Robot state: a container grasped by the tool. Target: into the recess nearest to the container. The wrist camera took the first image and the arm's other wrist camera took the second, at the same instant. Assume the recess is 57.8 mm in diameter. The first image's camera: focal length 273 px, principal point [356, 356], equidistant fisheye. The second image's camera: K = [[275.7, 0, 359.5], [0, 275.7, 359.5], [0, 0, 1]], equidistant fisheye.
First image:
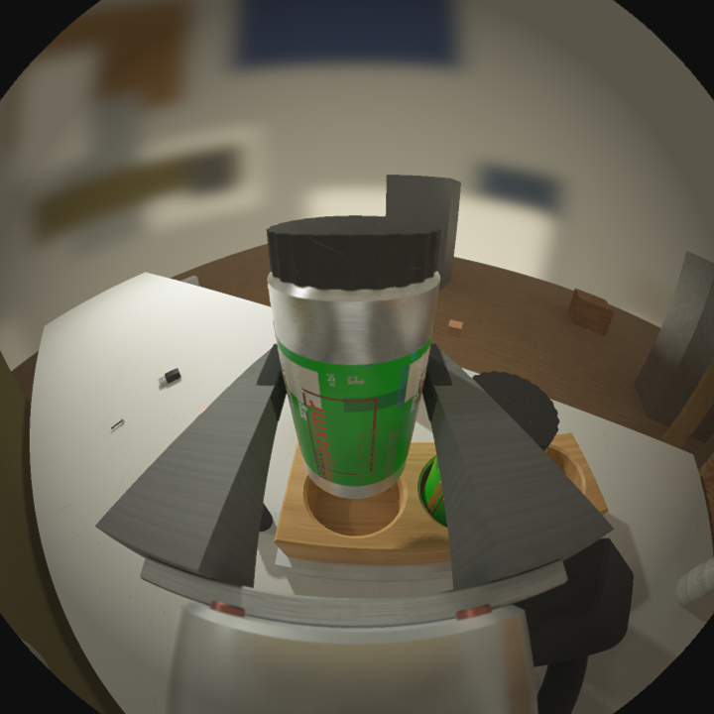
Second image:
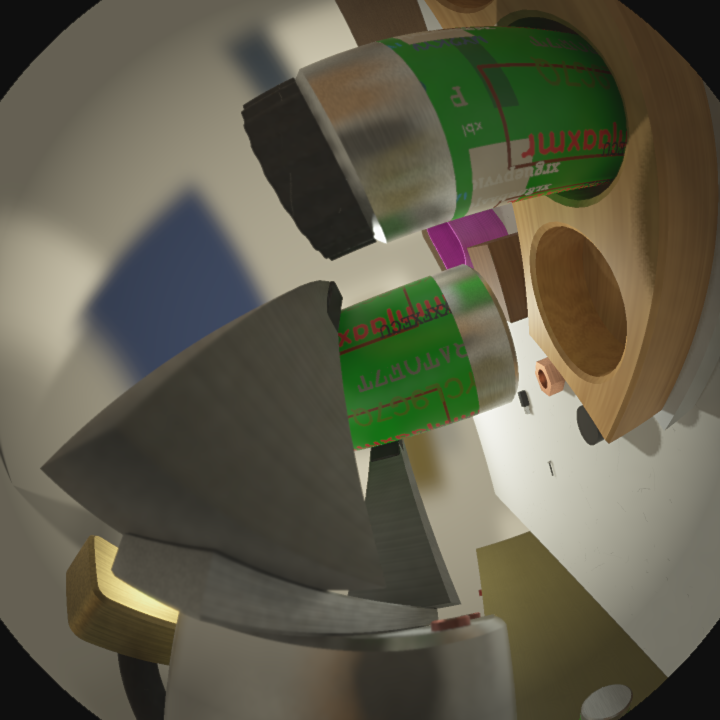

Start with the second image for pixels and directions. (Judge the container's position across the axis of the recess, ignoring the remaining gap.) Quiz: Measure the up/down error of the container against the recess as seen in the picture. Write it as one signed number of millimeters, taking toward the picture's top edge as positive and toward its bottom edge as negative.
+1 mm

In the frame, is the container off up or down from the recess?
up

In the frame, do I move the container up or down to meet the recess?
down

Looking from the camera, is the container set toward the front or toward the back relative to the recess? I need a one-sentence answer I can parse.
It is set toward the back.
